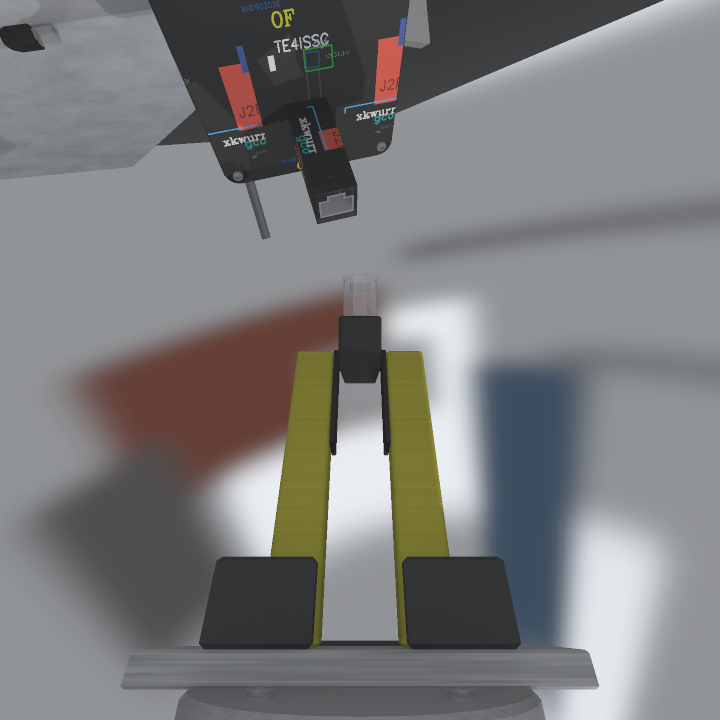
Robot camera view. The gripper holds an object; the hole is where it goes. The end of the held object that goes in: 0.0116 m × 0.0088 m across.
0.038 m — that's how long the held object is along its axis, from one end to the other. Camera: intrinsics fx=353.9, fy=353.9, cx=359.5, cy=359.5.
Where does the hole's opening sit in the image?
(336, 206)
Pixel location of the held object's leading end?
(359, 278)
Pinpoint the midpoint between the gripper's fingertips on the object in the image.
(359, 358)
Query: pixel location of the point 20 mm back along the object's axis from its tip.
(359, 332)
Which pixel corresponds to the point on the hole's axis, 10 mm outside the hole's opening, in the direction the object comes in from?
(343, 227)
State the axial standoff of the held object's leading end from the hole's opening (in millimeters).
32.5
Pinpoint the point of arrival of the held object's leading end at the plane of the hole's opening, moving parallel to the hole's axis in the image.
(336, 206)
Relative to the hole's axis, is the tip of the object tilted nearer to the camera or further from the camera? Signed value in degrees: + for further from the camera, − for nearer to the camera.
-9
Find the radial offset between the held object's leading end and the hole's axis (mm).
0.0
